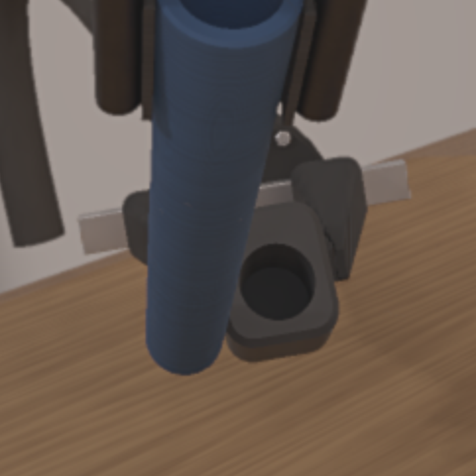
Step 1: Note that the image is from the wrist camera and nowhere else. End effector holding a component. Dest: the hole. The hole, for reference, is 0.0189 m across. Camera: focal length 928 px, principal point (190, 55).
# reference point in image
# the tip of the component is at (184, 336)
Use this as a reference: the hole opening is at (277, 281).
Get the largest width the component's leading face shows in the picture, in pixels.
78 px
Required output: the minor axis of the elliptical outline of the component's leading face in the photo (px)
76 px
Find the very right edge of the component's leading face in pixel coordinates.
(223, 337)
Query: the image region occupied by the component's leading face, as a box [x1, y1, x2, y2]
[145, 298, 223, 375]
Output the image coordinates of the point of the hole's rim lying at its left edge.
(238, 281)
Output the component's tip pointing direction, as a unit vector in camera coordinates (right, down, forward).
[-0.05, 0.59, 0.81]
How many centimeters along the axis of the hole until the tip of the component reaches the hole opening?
Can't tell exactly when looking along the axis: probably 0.00 to 1.60 cm. A look from the side would help.
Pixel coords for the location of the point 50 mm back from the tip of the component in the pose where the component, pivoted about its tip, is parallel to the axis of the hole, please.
(168, 291)
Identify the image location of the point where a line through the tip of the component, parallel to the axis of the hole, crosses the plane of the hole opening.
(185, 338)
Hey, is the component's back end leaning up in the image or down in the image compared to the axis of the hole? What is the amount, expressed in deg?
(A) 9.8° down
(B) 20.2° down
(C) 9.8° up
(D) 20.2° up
C
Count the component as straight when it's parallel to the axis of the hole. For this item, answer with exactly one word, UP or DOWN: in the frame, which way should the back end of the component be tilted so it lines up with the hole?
DOWN
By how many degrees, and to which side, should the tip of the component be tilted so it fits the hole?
5.9° to the right
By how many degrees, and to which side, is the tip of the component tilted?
5.9° to the left
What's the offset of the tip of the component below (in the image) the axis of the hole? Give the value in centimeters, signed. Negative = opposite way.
1.33
